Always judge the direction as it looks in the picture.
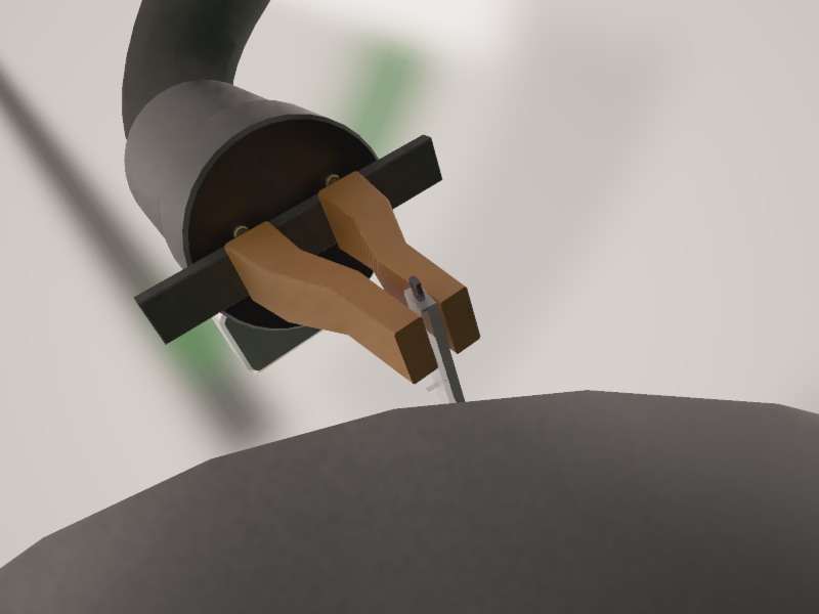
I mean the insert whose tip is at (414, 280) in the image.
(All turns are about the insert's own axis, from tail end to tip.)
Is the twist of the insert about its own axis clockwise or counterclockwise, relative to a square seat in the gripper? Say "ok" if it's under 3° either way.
Clockwise
